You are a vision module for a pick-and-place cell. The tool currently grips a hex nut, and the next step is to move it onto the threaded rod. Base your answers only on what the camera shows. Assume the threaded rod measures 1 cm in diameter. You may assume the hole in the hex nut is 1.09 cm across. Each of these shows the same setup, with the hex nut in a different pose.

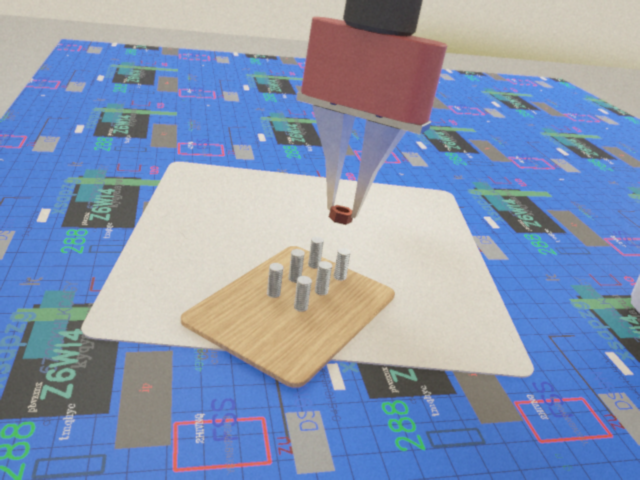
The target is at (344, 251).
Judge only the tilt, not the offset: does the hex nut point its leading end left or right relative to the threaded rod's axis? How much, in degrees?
Left, 5 degrees
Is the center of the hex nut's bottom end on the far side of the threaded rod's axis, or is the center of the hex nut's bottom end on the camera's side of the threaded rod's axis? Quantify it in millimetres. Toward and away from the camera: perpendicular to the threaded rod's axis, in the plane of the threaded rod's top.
Far side, 20.7 mm
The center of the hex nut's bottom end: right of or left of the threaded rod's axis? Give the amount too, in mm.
Left, 6.7 mm
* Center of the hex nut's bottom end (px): (340, 220)
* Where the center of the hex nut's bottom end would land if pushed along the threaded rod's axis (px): (337, 236)
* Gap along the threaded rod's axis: 13.9 mm

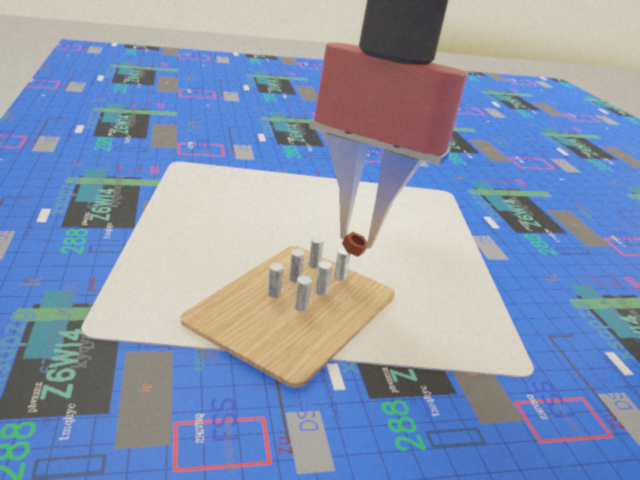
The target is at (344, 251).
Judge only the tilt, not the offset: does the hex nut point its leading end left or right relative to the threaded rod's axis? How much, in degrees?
Left, 19 degrees
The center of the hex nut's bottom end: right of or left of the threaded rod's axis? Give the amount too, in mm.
Right, 5.7 mm
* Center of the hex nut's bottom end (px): (352, 248)
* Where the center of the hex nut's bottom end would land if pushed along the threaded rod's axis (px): (351, 251)
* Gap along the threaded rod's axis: 3.0 mm

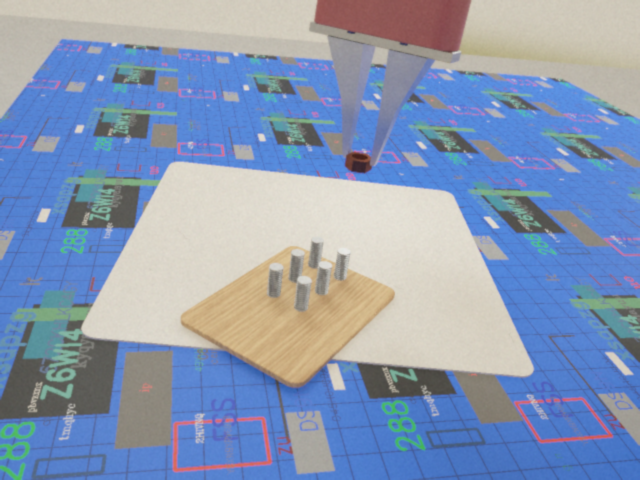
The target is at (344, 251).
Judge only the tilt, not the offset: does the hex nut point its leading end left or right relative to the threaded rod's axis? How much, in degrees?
0 degrees
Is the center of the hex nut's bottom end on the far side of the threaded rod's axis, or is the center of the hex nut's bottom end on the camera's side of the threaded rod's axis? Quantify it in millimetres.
0.0 mm
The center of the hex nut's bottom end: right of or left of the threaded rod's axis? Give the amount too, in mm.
0.0 mm
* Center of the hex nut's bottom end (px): (357, 168)
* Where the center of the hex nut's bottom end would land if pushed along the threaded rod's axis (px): (344, 251)
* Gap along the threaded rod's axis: 65.2 mm

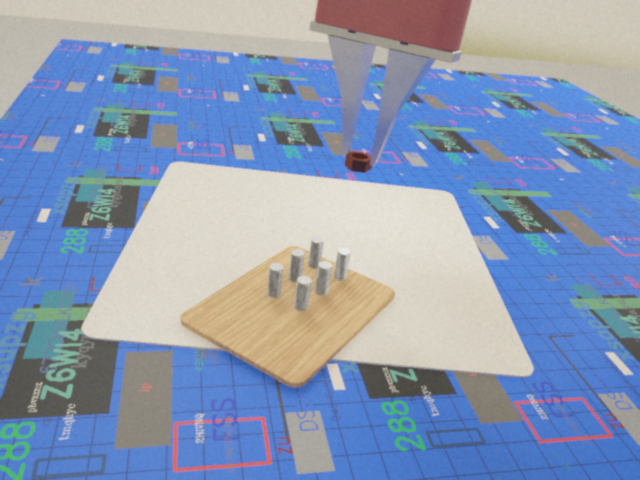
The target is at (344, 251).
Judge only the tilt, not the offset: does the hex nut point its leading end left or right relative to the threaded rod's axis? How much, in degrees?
0 degrees
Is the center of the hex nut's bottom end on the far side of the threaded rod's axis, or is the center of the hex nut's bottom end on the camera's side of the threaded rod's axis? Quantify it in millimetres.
Far side, 0.1 mm
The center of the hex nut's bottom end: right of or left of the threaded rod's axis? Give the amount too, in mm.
Left, 0.2 mm
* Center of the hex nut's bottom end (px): (357, 167)
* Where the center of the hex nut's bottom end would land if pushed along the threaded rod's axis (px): (343, 250)
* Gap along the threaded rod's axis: 65.5 mm

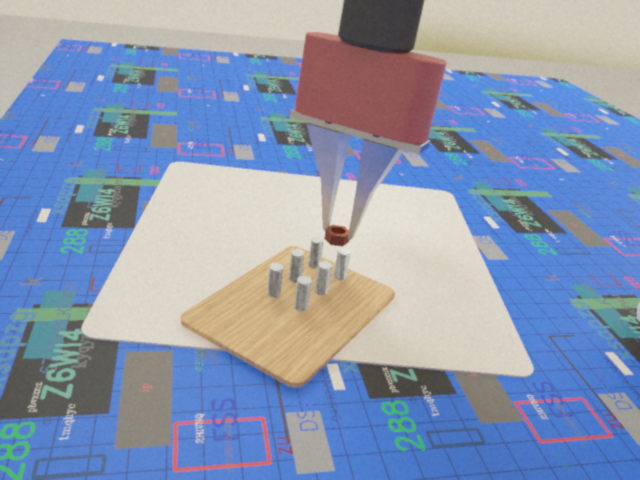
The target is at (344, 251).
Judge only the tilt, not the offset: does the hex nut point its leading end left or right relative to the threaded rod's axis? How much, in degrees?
0 degrees
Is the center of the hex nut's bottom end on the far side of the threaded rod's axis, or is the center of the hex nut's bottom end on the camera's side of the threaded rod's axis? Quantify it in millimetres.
Far side, 0.4 mm
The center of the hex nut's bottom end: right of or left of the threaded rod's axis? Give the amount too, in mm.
Left, 6.5 mm
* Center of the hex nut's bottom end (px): (336, 240)
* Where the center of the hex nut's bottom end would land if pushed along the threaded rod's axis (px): (335, 249)
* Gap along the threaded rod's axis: 7.3 mm

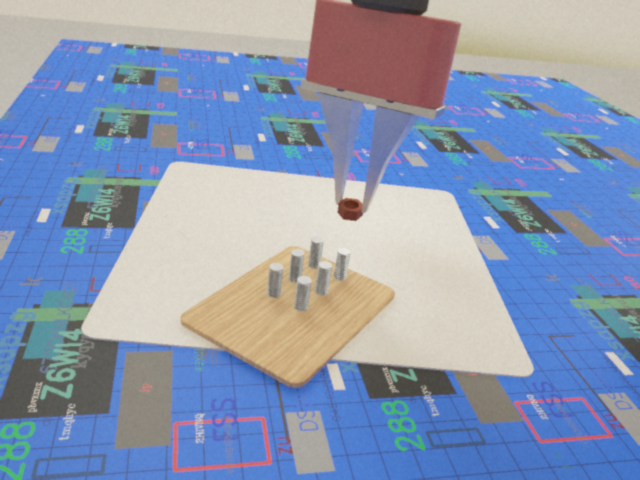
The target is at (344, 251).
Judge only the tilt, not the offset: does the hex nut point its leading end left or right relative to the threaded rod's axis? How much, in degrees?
Right, 1 degree
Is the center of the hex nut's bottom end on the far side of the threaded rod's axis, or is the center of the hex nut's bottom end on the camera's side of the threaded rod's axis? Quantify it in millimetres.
Far side, 1.7 mm
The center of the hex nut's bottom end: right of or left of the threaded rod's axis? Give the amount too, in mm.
Left, 0.2 mm
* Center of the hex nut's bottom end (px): (350, 214)
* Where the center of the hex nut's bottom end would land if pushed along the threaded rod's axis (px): (344, 249)
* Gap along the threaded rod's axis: 29.3 mm

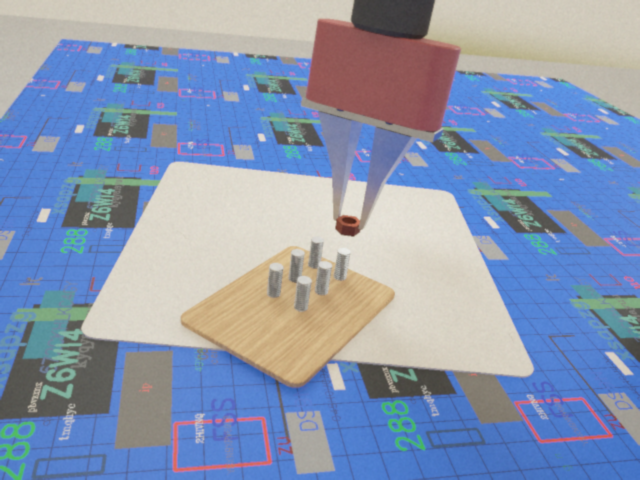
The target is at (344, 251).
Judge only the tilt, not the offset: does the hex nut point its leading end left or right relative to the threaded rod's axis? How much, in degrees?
0 degrees
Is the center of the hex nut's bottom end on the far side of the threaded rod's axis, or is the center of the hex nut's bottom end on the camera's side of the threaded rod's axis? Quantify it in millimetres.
0.0 mm
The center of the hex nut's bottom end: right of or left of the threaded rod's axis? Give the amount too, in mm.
0.0 mm
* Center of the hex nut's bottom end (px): (347, 231)
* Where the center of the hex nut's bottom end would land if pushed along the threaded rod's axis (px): (344, 251)
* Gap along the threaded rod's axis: 16.8 mm

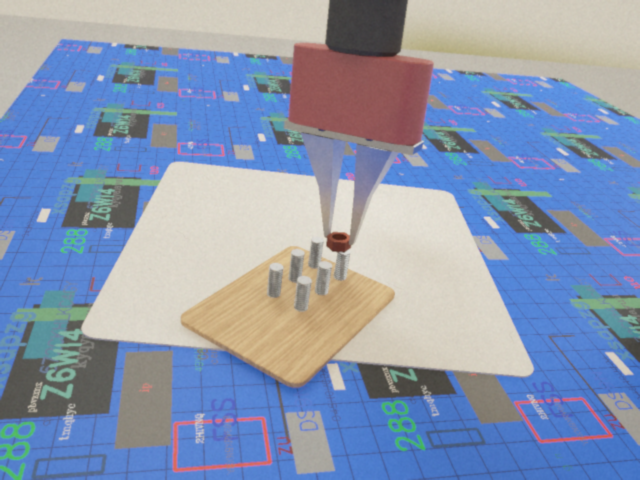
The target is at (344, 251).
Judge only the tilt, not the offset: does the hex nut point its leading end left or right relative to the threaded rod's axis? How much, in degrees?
Right, 4 degrees
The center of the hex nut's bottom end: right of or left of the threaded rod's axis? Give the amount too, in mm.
Left, 4.4 mm
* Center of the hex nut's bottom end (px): (338, 247)
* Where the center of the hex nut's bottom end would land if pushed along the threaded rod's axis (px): (338, 250)
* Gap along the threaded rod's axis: 2.5 mm
